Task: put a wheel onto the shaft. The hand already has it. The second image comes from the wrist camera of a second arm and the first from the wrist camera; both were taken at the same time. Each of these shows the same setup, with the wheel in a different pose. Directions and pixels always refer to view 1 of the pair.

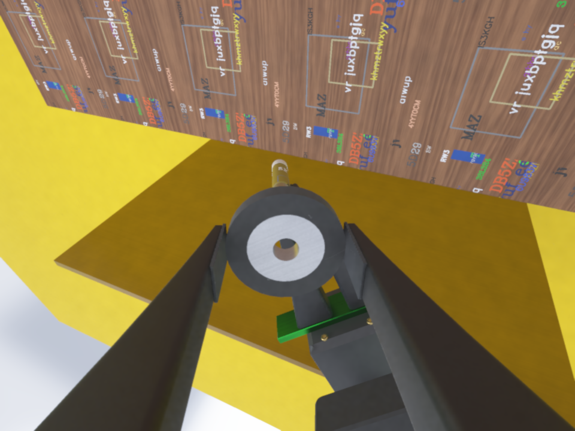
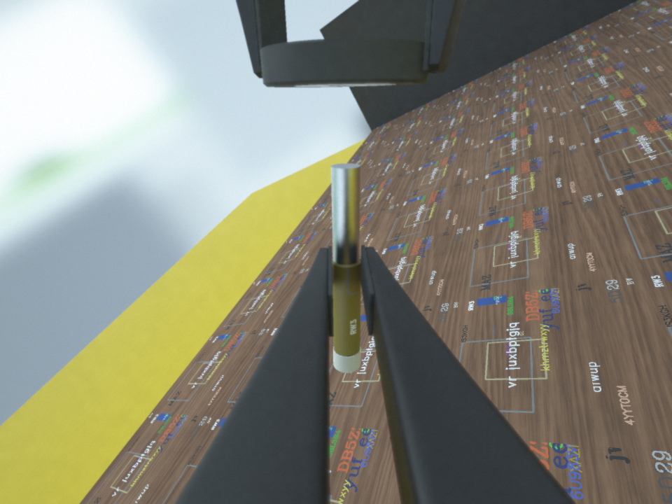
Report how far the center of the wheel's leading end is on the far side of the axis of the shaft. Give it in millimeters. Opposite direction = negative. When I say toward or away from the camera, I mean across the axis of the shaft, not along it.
0.0
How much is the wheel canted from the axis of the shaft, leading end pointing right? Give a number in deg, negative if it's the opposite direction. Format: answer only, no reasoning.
0
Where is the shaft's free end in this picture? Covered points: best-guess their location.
x=283, y=214
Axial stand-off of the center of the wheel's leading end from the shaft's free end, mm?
23.2 mm

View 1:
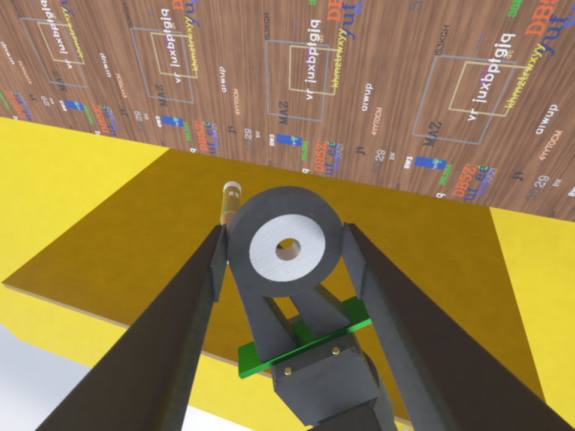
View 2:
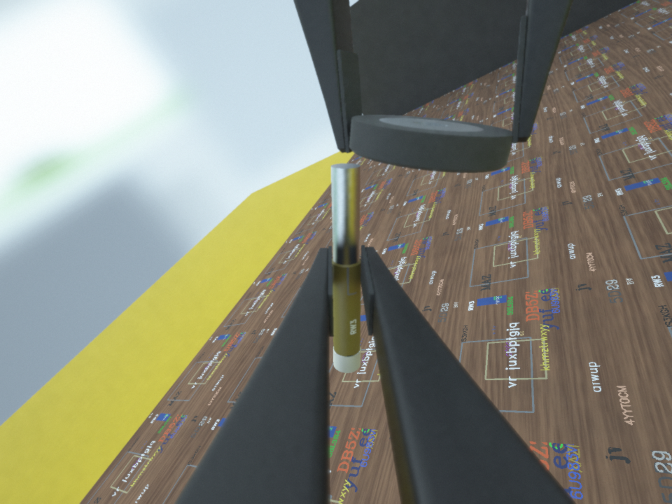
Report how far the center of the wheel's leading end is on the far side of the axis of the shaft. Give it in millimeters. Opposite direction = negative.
-7.2
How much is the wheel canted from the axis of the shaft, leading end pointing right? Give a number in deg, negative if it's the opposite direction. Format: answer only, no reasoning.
-5
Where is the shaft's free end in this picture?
x=228, y=254
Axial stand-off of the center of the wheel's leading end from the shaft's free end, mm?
3.2 mm

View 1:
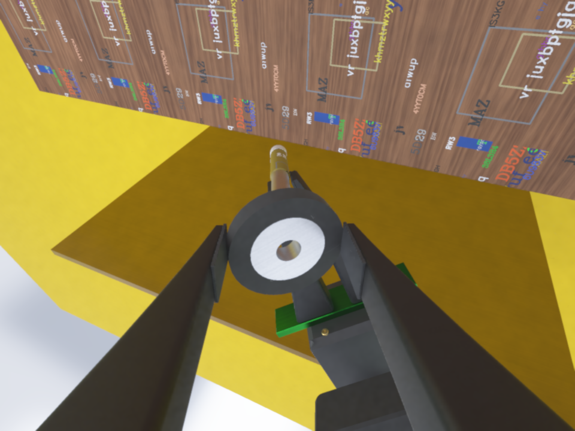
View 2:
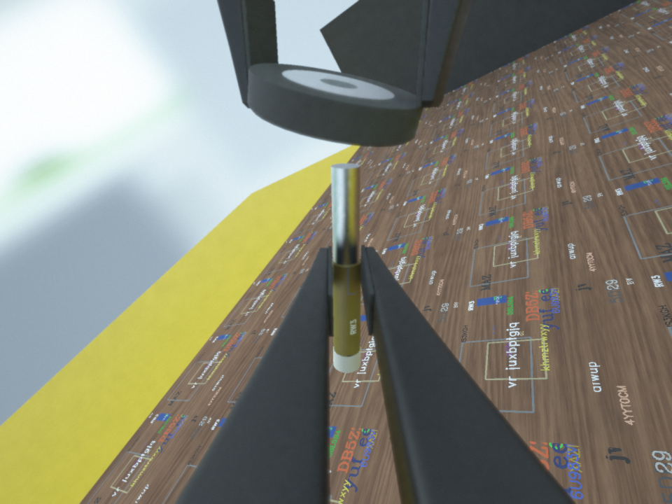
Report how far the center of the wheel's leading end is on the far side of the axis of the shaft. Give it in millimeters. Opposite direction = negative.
8.6
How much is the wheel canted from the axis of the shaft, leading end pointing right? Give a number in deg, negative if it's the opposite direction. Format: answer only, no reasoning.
-14
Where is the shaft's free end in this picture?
x=281, y=203
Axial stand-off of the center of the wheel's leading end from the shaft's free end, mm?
14.7 mm
